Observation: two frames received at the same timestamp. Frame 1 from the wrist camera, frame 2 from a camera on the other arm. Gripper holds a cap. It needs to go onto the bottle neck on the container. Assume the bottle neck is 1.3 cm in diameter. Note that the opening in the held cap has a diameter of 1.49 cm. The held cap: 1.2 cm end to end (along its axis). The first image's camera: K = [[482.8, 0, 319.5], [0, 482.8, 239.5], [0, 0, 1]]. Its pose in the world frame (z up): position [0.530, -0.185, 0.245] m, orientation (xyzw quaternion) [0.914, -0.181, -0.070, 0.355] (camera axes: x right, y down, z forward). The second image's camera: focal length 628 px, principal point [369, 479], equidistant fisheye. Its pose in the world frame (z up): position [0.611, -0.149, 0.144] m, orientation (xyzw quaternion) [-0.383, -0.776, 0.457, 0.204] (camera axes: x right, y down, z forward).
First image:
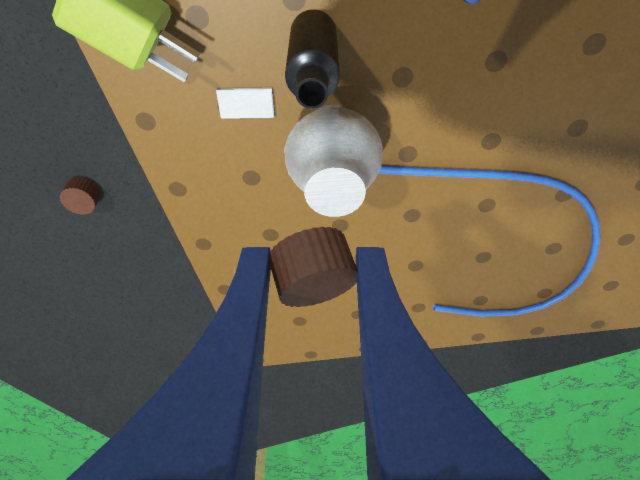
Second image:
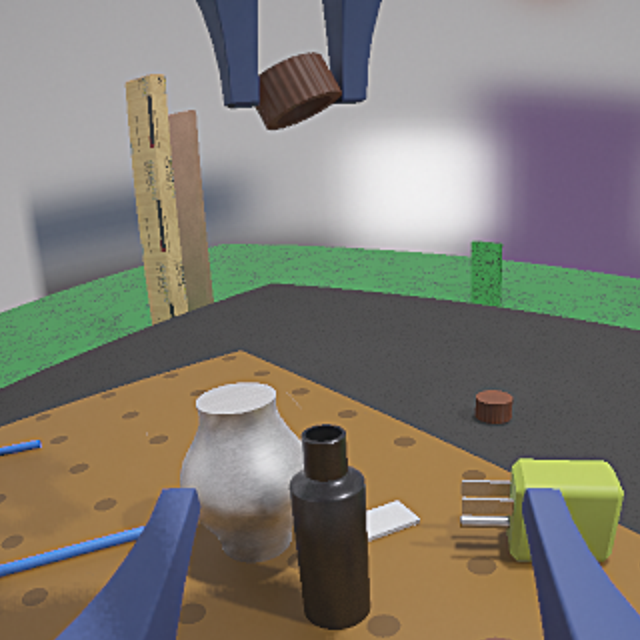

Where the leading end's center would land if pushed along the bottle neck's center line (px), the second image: [324, 433]
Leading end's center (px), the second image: [304, 110]
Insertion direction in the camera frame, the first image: [0.00, -0.67, 0.74]
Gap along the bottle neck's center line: 89.0 mm
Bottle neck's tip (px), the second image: [323, 433]
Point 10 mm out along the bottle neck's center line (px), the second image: [321, 401]

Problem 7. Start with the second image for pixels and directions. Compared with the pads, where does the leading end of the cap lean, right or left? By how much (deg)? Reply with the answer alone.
Right, 17°

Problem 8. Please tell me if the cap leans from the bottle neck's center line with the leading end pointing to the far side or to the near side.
Near side
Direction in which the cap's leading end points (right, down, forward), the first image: [-0.29, -0.84, 0.45]
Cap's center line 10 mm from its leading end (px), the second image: [286, 78]
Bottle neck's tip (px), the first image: [311, 94]
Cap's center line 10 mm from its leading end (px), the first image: [318, 283]
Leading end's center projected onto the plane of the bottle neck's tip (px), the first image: [311, 93]

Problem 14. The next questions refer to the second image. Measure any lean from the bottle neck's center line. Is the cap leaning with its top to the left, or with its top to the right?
Top to the left
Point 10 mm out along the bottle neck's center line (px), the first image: [311, 106]
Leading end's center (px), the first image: [306, 248]
